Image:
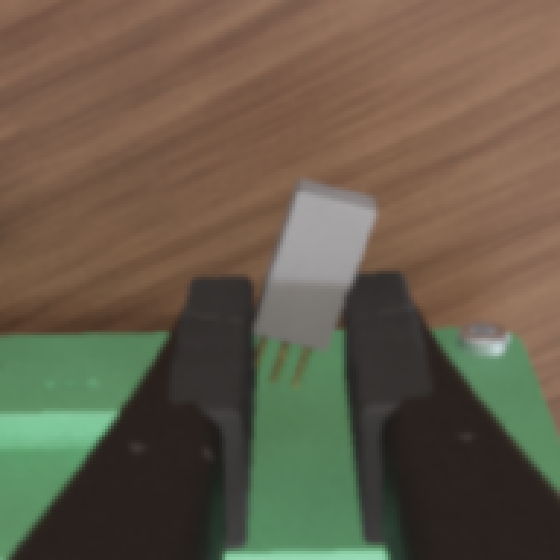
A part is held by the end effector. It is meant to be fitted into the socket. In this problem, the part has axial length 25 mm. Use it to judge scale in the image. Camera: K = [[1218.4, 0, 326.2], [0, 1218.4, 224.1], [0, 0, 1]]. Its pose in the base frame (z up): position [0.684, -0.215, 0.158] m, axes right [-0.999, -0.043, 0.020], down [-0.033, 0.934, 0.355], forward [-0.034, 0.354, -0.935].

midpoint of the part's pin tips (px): x=273, y=381
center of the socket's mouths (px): x=70, y=384
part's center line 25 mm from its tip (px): x=336, y=196
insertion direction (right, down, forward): [0.01, 0.93, 0.35]
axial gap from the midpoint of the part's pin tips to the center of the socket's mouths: 3 mm
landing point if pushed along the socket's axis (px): x=274, y=401
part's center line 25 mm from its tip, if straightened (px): x=266, y=173
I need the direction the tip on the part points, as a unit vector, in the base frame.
[0.24, 0.96, -0.15]
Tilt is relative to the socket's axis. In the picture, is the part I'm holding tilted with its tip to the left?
Yes
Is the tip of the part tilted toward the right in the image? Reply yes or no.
no
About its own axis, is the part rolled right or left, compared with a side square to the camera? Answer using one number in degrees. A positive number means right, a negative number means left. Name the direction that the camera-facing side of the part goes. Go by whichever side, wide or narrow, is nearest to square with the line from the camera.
+9.9
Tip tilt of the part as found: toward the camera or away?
As found, the tip is tilted 11.2° away from the camera.
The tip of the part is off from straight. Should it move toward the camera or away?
toward
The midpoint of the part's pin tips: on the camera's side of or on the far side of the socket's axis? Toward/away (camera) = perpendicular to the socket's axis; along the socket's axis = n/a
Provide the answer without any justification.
camera's side
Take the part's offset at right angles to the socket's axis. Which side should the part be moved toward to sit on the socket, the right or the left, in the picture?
left
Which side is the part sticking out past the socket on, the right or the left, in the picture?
right
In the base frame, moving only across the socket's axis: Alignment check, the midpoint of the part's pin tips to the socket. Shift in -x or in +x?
+x
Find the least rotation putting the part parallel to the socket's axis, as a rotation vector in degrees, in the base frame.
[9, 0, 17]
